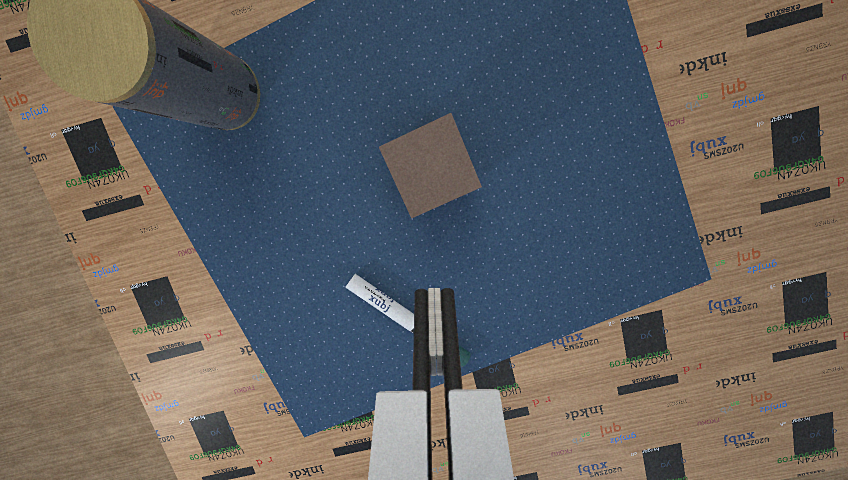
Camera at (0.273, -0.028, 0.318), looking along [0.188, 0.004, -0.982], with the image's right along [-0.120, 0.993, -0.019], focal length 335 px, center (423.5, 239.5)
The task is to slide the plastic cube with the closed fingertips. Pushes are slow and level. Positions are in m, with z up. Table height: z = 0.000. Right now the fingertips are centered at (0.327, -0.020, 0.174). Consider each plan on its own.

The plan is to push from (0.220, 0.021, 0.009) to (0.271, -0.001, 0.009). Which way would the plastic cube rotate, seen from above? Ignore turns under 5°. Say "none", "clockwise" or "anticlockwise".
clockwise

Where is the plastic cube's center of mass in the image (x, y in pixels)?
(430, 168)

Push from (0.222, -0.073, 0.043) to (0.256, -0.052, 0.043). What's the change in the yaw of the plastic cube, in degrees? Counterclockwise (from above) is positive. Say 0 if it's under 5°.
25

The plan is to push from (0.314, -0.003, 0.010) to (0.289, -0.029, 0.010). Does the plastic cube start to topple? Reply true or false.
false
